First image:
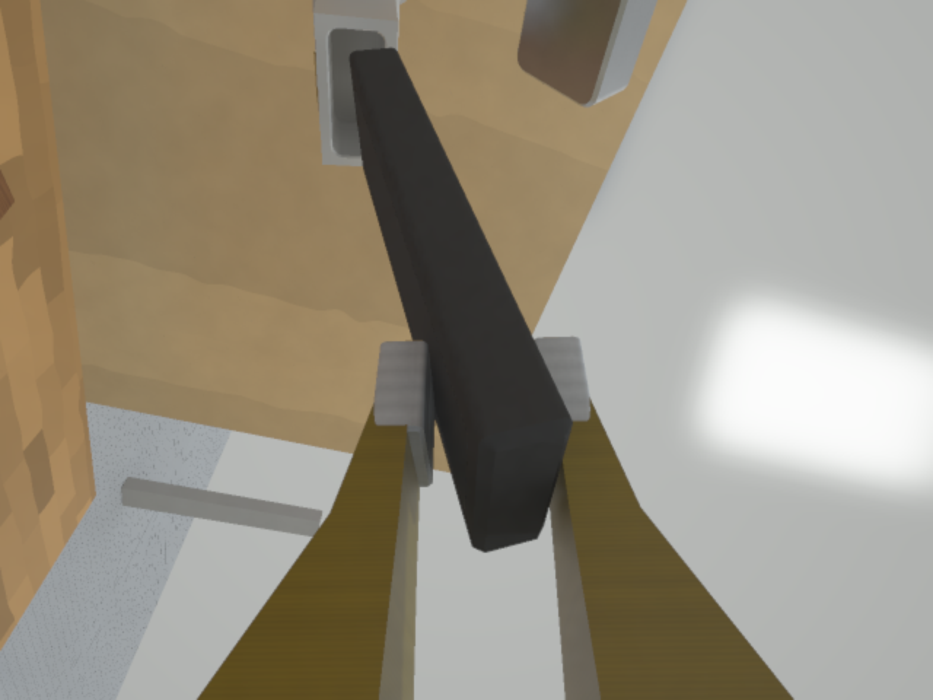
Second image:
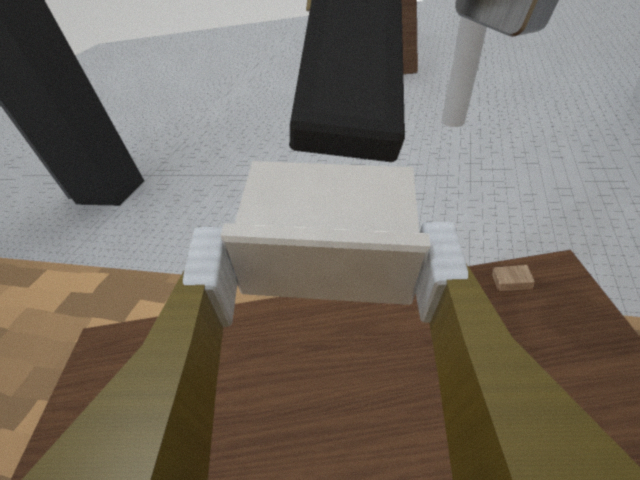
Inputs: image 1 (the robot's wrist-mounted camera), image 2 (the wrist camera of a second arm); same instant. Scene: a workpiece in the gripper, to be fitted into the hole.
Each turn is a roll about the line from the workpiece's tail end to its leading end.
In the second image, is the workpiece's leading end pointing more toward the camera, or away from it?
toward

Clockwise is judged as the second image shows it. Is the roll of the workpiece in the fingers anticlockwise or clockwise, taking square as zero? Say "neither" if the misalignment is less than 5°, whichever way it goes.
neither

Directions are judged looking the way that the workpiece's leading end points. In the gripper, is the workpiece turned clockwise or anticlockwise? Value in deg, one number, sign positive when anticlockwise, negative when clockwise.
-3.3

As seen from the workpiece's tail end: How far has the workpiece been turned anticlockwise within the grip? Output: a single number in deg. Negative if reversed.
-3.3

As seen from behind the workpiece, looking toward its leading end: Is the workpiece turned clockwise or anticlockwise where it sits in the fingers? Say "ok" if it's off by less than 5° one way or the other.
ok
